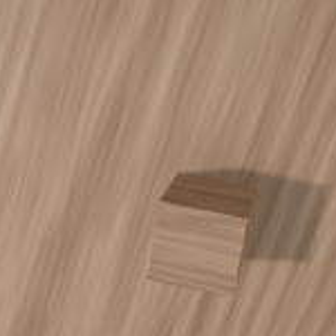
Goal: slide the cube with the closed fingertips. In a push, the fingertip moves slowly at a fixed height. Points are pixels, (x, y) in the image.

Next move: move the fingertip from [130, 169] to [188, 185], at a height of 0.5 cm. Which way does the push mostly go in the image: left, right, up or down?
right

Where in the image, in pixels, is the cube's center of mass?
[204, 232]

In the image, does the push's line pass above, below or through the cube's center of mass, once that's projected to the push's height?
Above it

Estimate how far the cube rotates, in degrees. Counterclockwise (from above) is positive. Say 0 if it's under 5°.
-35
